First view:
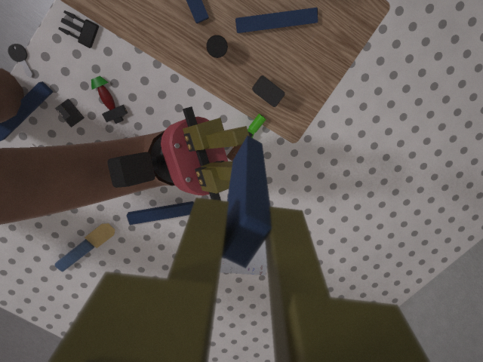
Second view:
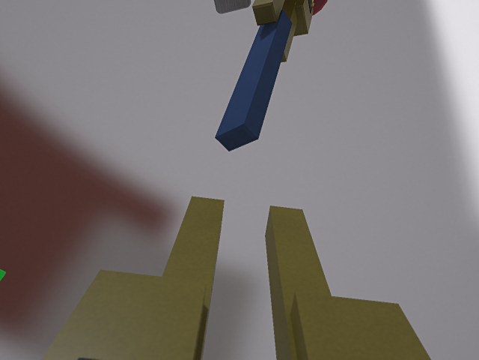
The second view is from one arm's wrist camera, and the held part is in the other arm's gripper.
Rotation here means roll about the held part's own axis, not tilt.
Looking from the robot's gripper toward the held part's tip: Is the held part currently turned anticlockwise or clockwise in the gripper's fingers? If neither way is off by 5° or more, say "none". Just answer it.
clockwise
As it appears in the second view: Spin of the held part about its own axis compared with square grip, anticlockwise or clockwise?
anticlockwise
